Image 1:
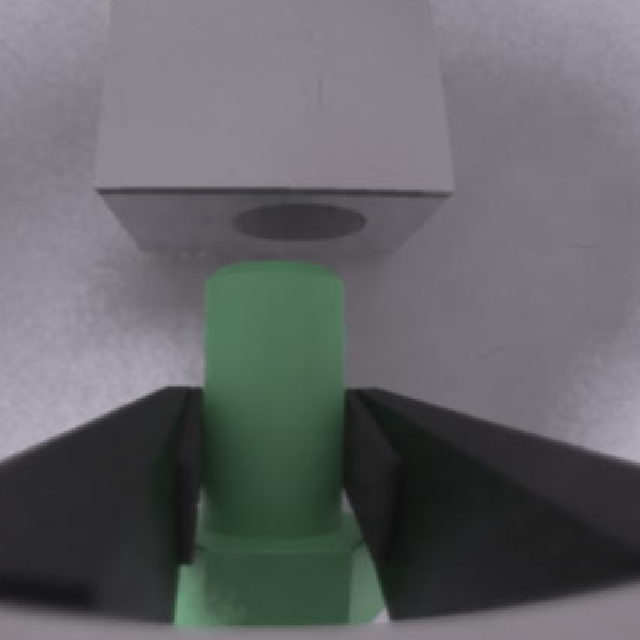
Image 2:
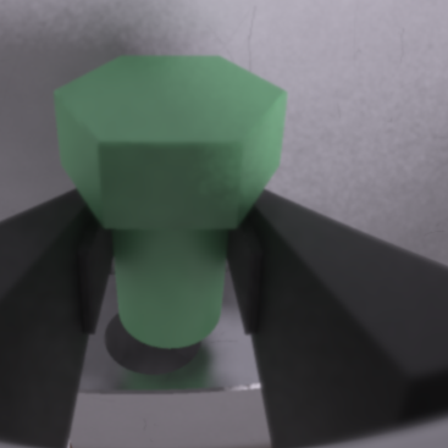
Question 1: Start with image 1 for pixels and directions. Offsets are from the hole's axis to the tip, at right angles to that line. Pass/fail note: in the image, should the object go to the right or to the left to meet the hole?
To the right
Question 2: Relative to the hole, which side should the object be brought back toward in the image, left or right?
Right
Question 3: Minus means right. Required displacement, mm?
-4.2 mm
